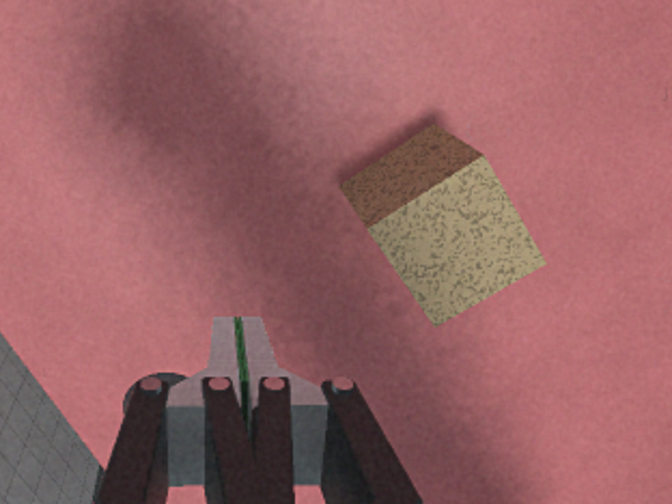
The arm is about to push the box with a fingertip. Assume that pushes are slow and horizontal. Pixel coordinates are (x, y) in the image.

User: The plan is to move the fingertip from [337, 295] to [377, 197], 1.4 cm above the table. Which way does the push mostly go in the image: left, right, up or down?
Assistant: up

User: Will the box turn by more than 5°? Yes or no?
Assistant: Yes
